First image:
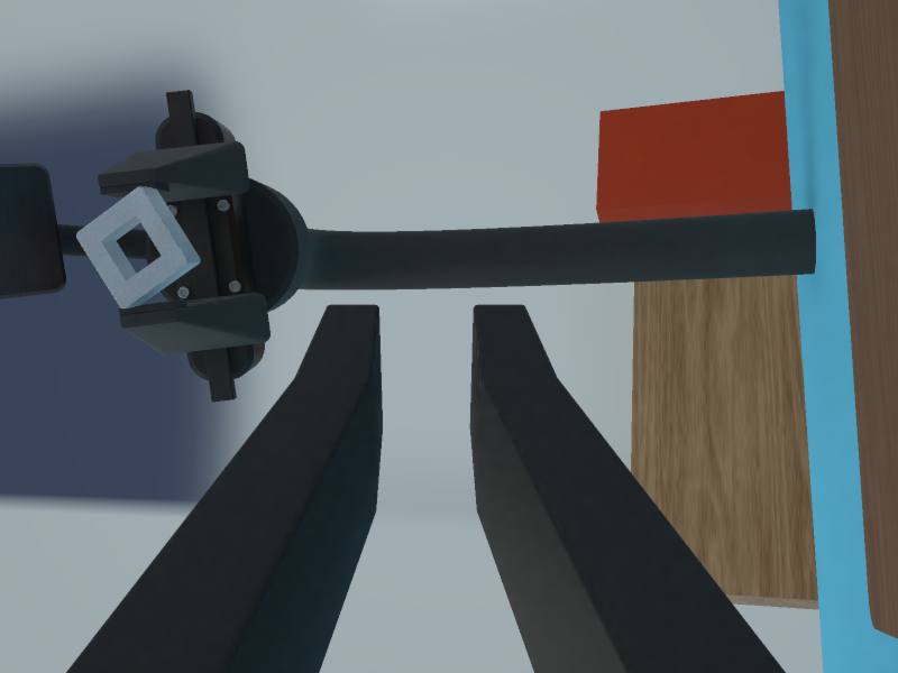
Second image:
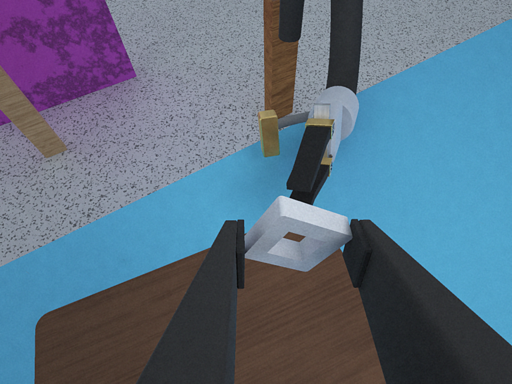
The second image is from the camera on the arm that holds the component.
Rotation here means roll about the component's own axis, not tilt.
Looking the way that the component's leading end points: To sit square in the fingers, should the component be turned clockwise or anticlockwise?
anticlockwise
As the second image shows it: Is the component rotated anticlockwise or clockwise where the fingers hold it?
clockwise
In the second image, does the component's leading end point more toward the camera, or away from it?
away
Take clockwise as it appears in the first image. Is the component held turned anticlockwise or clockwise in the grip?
anticlockwise
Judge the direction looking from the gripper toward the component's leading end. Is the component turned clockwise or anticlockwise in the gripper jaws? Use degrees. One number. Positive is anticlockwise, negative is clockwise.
-26
